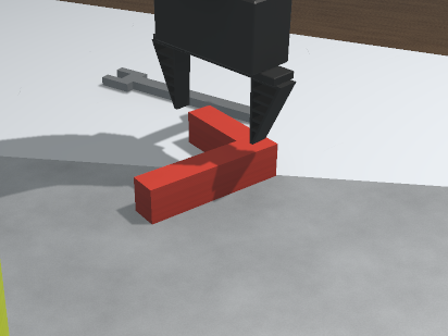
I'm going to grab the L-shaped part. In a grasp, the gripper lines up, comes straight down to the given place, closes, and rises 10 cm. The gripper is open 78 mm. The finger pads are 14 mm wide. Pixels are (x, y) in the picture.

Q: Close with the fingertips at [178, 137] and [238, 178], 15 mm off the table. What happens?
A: It's held firmly, and lifts cleanly.
